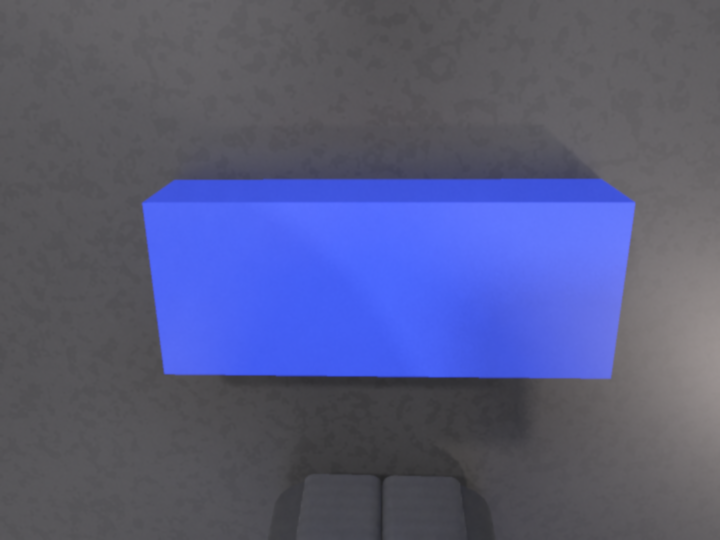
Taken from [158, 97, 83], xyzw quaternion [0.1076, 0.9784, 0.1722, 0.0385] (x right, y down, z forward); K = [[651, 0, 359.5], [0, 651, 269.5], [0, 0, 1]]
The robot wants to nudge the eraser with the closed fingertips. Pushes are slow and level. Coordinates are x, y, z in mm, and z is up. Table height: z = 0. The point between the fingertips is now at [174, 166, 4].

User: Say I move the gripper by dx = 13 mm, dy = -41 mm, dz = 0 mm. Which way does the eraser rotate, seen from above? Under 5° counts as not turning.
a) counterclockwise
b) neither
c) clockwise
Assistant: c

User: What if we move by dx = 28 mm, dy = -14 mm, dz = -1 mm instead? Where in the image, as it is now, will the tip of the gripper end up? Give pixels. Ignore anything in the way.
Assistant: [176, 481]
